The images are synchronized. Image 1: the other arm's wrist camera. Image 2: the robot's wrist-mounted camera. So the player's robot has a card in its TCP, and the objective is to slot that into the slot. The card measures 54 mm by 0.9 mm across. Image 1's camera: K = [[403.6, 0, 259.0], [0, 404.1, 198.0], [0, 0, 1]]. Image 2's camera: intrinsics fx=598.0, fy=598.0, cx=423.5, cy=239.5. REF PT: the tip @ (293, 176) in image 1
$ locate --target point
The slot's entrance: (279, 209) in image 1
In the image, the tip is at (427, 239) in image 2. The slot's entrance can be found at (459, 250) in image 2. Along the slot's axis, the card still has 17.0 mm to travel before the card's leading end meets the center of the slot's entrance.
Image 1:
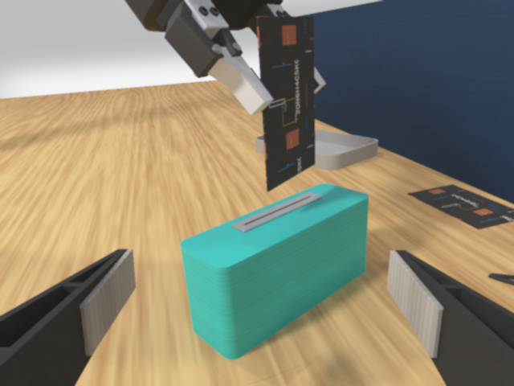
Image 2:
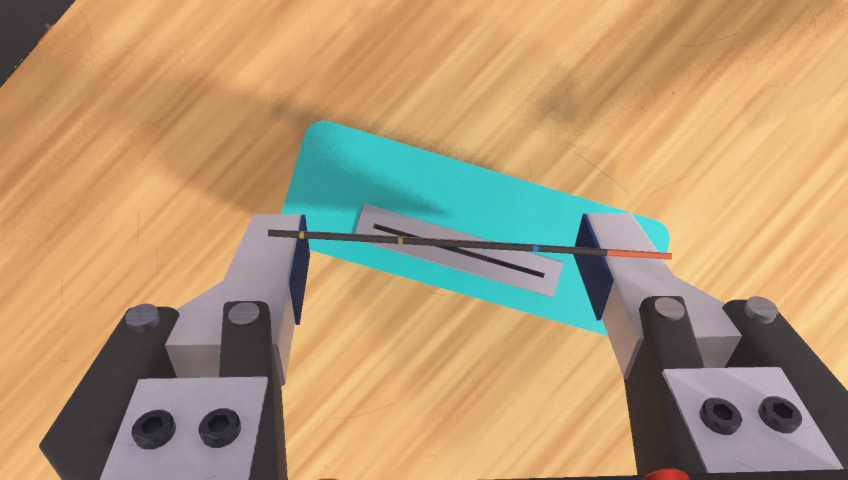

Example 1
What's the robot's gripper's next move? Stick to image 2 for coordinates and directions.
Roll the card 13° clockwise, as seen from its tail end. Shift the card 11.0 mm right and 3.6 mm toward the bottom of the picture. Then guide it straight in.
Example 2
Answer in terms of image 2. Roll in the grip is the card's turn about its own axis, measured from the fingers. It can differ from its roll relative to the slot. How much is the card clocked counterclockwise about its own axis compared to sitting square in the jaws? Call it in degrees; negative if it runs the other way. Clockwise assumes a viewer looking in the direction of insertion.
-4
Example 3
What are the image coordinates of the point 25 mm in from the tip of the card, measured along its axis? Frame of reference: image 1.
(291, 134)
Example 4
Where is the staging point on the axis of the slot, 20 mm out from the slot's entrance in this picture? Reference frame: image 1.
(278, 177)
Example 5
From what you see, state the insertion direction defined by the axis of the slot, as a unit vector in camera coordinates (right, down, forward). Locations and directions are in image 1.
[0.06, 0.93, 0.37]
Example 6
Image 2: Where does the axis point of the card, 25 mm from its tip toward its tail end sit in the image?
(435, 240)
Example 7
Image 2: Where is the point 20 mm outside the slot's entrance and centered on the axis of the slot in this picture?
(468, 252)
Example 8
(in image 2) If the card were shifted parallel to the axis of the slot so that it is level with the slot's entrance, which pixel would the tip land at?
(423, 239)
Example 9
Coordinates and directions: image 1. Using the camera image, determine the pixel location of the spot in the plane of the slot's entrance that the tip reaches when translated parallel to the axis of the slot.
(294, 203)
